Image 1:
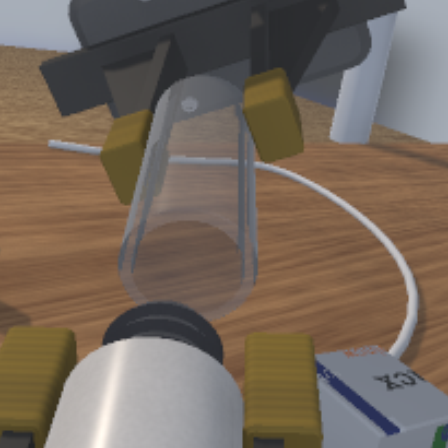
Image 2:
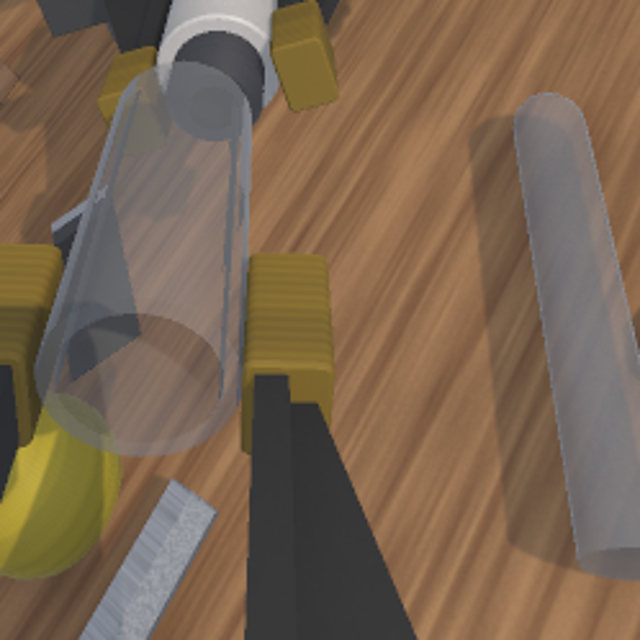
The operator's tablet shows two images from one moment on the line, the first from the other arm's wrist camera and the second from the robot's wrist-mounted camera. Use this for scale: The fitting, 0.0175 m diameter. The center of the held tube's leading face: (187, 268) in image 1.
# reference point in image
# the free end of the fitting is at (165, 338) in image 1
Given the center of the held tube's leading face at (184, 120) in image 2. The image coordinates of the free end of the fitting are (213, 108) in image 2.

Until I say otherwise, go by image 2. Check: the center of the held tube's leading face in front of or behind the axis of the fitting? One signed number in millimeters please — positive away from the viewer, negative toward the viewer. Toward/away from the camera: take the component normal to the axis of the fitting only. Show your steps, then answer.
Image 2: leading end at (184, 120), fitting at (213, 108)
Image 1: leading end at (187, 268), fitting at (165, 338)
Let g be the gap along the axis, d the offset away from image 2's camera, and s the offset to the right in image 2
s ≈ -4.5 mm
In image 2 it looks 2.6 mm out along the axis: 0.53 g + 0.85 d + 0.02 s = 2.6
In image 1 it looks 10.7 mm out along the axis: 0.66 g - 0.6 d - 0.45 s = 10.7
Solving: g = 10.2 mm, d = -3.2 mm
Final answer: -3.2
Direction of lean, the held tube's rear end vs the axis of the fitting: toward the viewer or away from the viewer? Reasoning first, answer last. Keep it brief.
If it were straight, the held tube would be seen about 33° from end-on
It's seen about 31° from end-on
Its rear end leans 33 - 31 = 2° toward the viewer, so its leading end points away from the viewer
Final answer: toward
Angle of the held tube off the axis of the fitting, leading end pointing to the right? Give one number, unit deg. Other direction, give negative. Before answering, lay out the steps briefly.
Leading end at (184, 120)
50 mm back along its center line: (142, 360)
If it were straight, that would be at (137, 368)
The difference has a component of 4.3 px to the right
At about 9.18 px/mm, that's 4.3 / 9.18 = 0.5 mm
Its rear end leans asin(0.5 / 50) = 1° that way, so its leading end points to the left
Final answer: -1
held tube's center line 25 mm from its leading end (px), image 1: (196, 185)
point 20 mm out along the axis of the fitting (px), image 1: (178, 257)
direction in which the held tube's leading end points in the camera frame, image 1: [0.00, 0.38, -0.93]
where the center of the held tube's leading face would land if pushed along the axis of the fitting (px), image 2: (190, 89)
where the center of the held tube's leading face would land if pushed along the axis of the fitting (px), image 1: (181, 311)
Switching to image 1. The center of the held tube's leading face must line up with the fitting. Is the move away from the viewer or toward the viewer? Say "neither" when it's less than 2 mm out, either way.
away
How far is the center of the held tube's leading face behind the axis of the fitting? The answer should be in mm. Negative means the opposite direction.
-5.2
